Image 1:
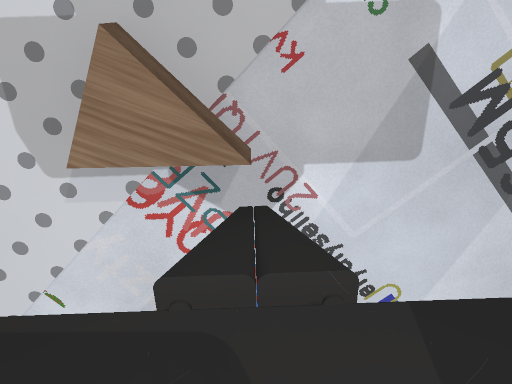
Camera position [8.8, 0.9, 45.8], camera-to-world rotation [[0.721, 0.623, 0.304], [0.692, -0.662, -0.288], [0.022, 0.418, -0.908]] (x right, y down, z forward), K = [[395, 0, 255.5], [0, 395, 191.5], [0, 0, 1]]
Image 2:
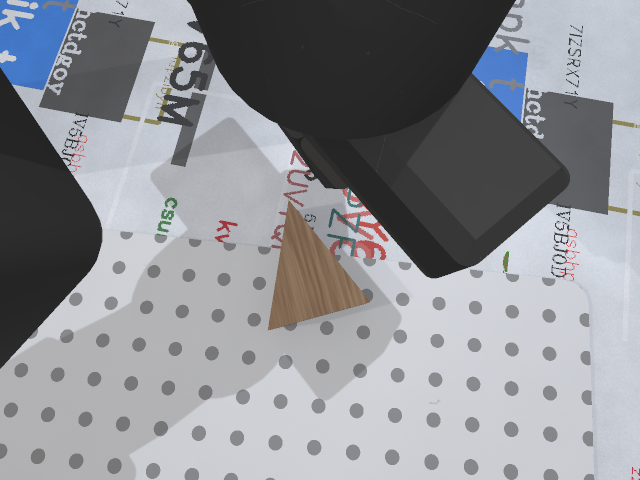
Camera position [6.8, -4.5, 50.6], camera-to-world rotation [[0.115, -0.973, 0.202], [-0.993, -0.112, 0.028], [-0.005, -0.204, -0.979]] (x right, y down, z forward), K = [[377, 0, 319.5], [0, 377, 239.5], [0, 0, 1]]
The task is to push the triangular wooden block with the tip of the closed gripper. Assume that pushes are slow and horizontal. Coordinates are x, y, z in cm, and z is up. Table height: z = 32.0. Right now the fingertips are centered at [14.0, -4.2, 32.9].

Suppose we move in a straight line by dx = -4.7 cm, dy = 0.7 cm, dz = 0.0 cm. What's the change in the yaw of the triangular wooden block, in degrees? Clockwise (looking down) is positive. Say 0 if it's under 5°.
-20

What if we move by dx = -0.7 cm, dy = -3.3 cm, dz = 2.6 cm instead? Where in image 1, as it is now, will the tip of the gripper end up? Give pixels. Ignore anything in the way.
[172, 316]

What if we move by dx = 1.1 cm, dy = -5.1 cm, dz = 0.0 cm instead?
[188, 319]
